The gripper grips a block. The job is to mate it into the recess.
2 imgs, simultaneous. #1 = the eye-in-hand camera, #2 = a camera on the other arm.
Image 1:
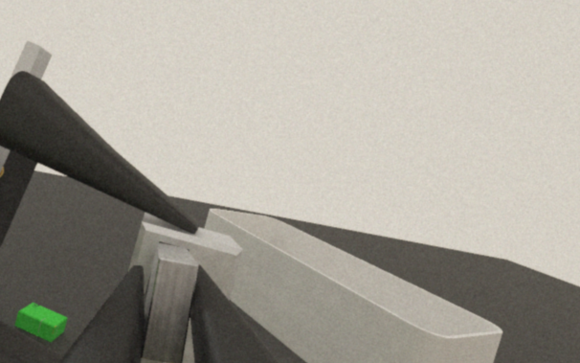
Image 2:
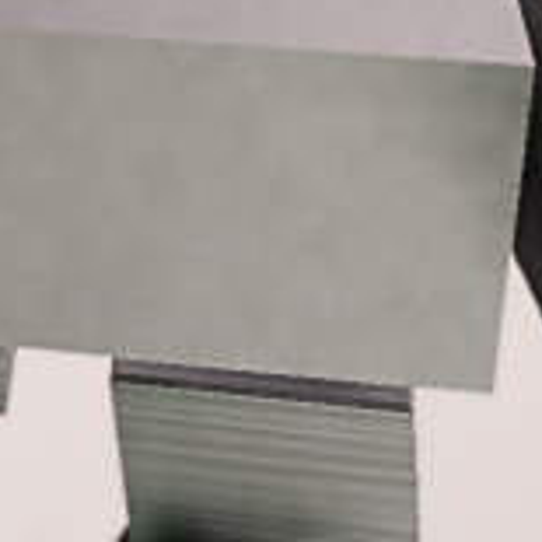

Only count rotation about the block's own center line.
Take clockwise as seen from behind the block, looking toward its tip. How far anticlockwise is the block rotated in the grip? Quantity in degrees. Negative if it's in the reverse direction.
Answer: -11
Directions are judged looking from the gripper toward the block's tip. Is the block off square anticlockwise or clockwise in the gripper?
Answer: clockwise
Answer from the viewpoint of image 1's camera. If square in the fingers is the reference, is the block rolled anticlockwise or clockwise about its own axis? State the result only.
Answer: clockwise
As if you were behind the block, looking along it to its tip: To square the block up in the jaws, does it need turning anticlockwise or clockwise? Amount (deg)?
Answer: 11° anticlockwise
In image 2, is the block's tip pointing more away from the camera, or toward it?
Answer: toward
